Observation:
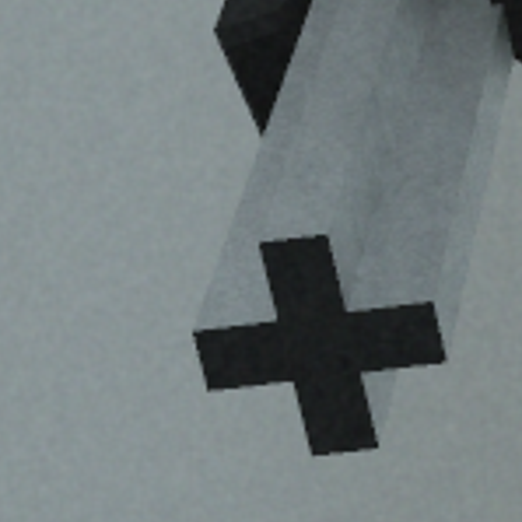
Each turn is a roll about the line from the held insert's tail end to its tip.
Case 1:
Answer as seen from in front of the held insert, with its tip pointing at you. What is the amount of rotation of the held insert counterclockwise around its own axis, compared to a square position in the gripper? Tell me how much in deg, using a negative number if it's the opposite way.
-13
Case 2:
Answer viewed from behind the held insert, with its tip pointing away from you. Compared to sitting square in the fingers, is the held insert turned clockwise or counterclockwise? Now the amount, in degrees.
Counterclockwise, 13 degrees
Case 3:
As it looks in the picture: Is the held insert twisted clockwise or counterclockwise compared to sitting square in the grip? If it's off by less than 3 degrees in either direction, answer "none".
Clockwise
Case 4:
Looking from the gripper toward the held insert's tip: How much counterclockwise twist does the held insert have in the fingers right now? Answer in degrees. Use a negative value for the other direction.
13
